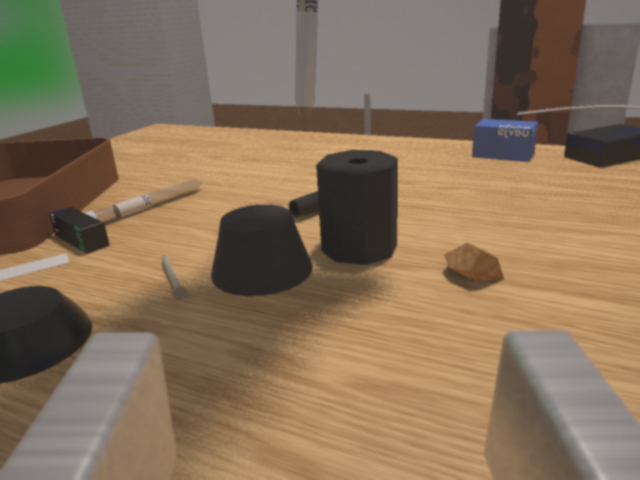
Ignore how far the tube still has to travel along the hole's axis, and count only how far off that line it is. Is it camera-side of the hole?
Yes.
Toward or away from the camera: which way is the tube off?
Toward the camera
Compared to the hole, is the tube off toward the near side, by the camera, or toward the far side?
Toward the near side, 10.7 mm.
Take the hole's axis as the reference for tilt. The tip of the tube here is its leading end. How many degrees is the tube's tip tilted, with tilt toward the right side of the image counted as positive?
-5°
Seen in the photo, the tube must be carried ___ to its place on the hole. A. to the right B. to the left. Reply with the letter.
A
